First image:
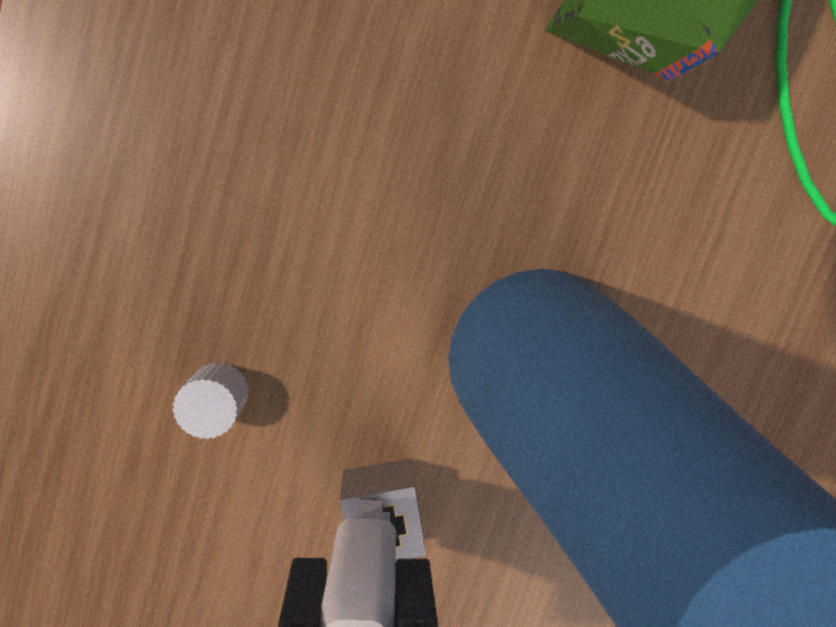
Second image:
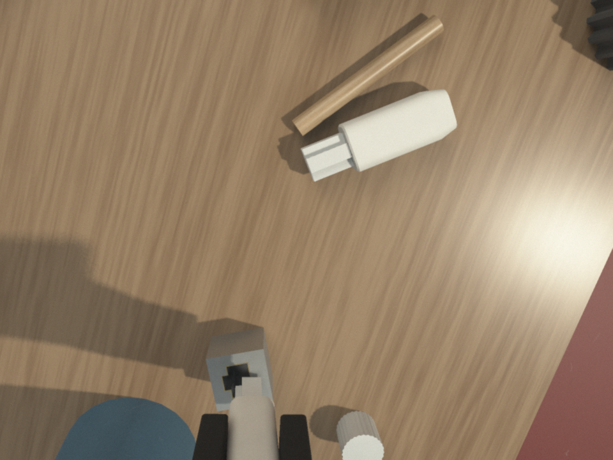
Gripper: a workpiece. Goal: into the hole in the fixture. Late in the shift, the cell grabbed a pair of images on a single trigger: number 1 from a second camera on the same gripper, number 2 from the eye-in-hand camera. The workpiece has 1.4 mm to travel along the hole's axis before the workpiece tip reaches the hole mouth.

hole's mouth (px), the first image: (383, 528)
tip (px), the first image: (369, 519)
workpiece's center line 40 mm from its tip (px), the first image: (358, 614)
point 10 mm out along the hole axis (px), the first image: (383, 549)
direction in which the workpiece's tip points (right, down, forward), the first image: [-0.04, -0.18, 0.98]
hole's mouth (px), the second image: (240, 380)
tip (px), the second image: (251, 391)
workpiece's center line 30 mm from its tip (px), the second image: (252, 449)
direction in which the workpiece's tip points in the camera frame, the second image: [-0.12, -0.26, 0.96]
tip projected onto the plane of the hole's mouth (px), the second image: (251, 389)
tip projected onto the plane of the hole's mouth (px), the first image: (369, 516)
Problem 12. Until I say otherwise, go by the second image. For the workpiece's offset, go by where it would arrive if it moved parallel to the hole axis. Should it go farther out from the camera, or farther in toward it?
Farther in toward the camera, 3 mm.
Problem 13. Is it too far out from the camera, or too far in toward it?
Too far out from the camera, 3 mm.
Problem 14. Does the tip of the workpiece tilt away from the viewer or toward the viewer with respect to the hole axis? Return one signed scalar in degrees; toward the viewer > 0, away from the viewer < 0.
1.7
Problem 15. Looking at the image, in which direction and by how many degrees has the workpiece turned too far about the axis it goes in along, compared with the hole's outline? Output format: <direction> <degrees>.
clockwise 11.9
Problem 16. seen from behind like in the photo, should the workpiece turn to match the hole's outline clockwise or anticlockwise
anticlockwise
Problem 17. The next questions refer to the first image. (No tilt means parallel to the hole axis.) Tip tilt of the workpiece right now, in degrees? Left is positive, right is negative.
-2.3°
